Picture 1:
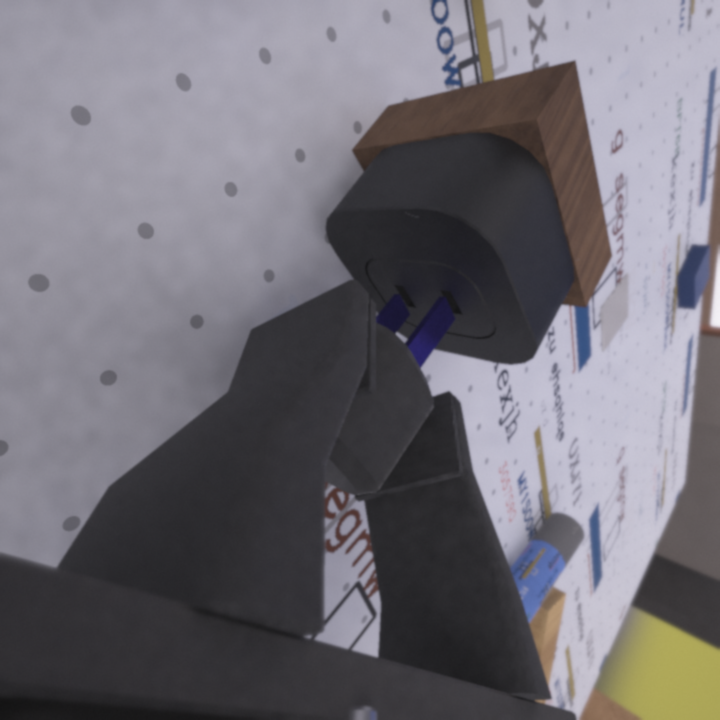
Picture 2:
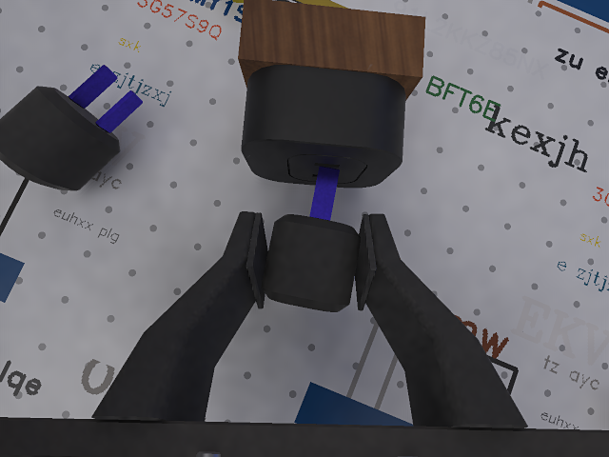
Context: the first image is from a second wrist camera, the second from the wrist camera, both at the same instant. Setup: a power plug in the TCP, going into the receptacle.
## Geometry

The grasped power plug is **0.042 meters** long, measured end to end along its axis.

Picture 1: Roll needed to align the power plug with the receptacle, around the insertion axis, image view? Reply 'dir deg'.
cw 2.8
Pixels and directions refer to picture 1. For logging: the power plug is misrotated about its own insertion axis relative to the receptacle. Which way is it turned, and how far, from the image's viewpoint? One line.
counterclockwise 2.8 degrees
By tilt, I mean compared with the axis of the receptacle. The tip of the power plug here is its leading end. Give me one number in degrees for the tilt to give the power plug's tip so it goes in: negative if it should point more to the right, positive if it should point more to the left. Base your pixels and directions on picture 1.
+3.6°
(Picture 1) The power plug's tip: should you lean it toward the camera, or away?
toward
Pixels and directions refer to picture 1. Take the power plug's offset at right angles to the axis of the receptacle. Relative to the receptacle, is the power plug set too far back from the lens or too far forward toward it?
Too far back from the lens, 1.5 mm.
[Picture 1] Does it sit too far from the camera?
Yes.
